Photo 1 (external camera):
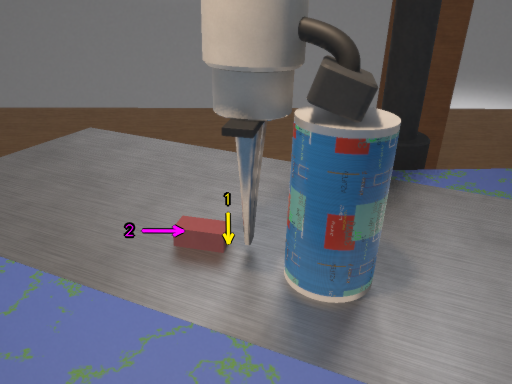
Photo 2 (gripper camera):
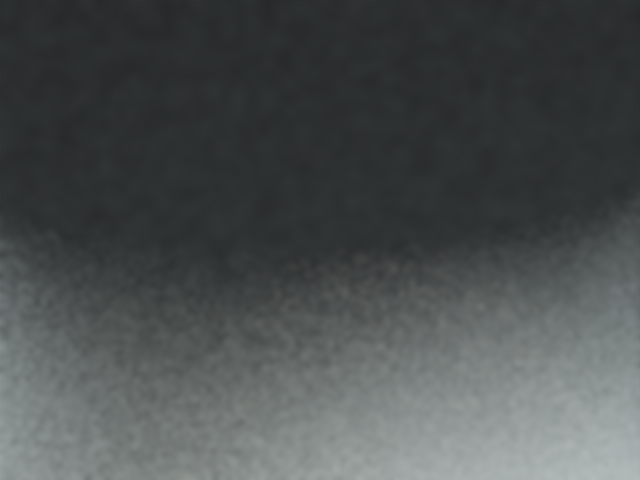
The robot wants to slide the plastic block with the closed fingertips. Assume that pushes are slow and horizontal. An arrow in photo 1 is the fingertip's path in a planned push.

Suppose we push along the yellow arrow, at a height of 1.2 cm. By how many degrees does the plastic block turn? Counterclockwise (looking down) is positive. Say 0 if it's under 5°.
-43
